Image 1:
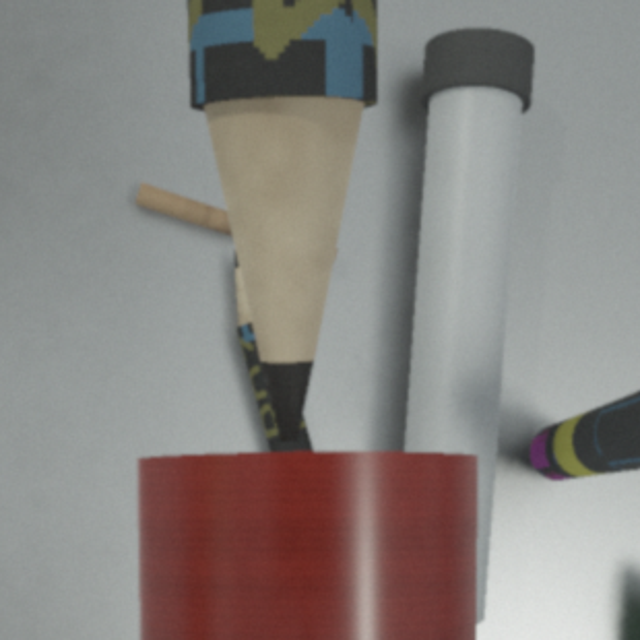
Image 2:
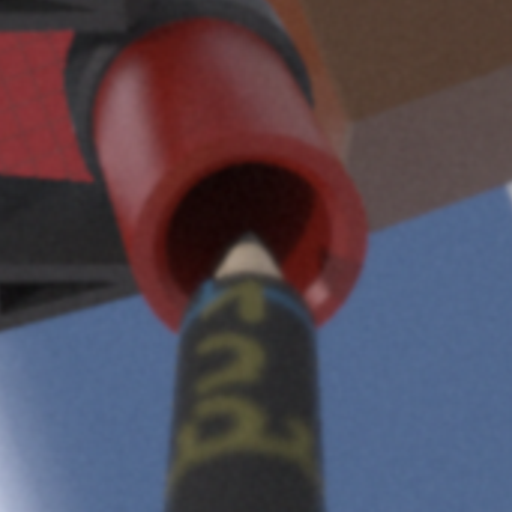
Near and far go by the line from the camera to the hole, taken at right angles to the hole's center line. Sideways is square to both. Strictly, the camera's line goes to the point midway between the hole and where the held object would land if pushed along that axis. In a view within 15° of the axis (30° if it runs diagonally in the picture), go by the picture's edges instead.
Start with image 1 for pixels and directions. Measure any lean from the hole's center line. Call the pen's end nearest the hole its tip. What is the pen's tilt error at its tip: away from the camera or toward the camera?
The tip is off by 10° away from the camera.
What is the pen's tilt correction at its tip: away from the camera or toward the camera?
The tip needs 10° toward the camera.
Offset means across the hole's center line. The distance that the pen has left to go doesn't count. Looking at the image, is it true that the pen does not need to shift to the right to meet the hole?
No
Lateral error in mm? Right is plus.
-0.9 mm
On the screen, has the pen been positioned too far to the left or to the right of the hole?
It has been positioned too far to the left.
